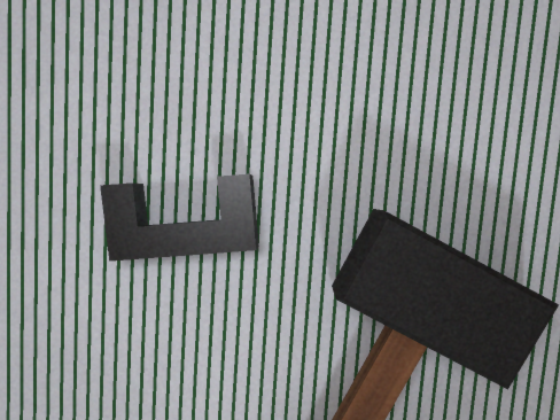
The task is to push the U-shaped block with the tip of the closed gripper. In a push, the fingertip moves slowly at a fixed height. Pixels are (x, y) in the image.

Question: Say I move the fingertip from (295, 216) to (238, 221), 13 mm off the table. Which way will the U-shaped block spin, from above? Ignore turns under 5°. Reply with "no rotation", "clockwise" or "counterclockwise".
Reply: no rotation
